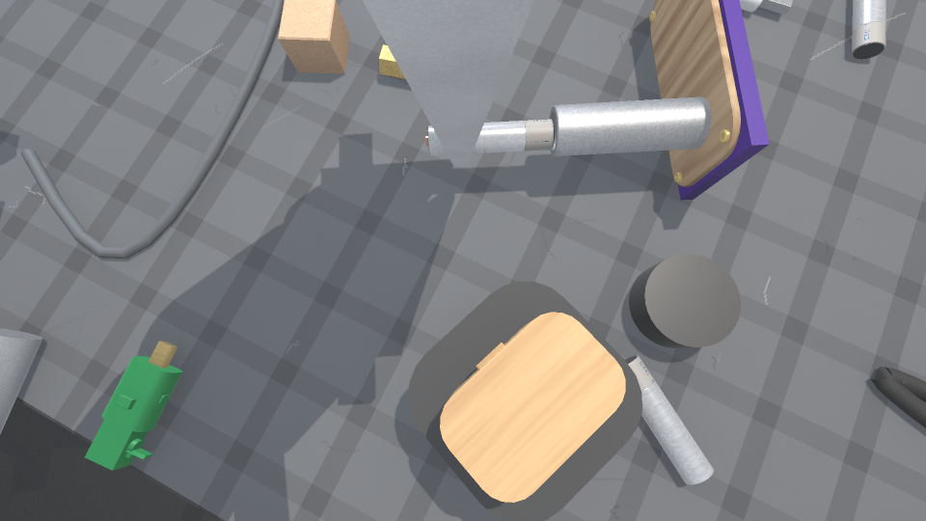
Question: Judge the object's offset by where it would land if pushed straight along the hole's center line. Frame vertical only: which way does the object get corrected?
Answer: Toward the top
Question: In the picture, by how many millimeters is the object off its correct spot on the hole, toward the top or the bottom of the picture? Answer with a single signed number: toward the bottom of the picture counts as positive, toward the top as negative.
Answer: +1 mm
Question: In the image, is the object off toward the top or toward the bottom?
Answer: Bottom
